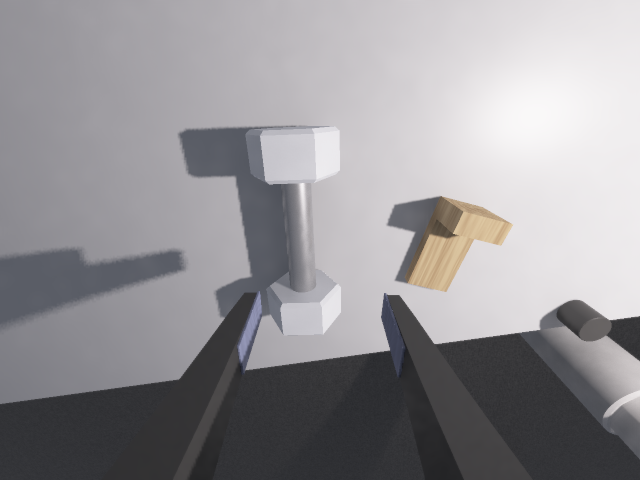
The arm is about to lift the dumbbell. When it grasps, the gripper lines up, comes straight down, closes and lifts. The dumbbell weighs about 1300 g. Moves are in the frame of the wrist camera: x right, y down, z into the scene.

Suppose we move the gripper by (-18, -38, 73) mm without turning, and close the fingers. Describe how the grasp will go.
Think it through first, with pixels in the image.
Open fingertips: (258, 234) and (338, 235)
Their height above the table: 45 mm
Way in: clear.
Between the pads: nothing. They close 3 mm short of it.
Answer: The fingers miss it, and close on air.
